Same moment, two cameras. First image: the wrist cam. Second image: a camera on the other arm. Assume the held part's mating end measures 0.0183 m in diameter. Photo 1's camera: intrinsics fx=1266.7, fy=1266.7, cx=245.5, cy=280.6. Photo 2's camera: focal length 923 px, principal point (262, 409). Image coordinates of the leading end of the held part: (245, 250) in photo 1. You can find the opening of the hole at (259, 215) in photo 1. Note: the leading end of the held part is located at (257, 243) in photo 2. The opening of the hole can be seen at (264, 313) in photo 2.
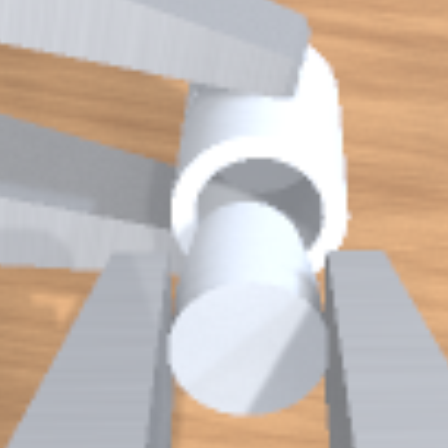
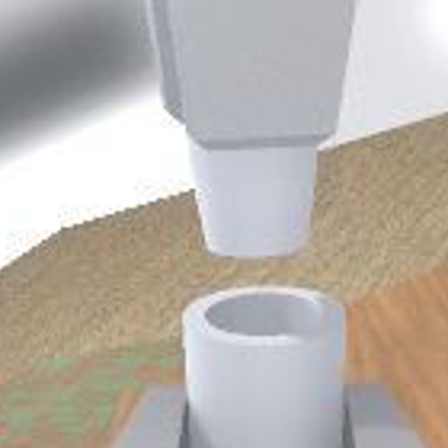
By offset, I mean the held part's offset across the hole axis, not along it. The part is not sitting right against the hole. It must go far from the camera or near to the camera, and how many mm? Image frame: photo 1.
Far from the camera, by 1.2 mm.
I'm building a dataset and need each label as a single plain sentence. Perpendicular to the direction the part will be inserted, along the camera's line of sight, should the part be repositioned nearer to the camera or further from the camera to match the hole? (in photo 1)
It should be repositioned further from the camera.
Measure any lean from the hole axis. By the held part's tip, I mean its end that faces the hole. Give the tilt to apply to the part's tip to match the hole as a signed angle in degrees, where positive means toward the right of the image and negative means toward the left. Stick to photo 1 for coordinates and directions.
+2°
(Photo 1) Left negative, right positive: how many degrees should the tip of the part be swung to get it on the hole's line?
2°
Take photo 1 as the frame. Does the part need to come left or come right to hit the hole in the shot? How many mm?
Right, 1.7 mm
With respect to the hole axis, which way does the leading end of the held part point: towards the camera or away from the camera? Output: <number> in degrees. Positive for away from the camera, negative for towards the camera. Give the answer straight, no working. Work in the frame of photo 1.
1
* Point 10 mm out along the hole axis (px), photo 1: (258, 251)
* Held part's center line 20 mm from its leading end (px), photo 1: (248, 333)
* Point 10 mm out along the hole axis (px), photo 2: (263, 251)
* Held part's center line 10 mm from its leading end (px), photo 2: (254, 175)
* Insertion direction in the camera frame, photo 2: [0.02, 0.89, 0.45]
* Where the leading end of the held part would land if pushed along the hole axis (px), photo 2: (258, 317)
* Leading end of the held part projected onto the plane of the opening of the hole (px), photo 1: (247, 207)
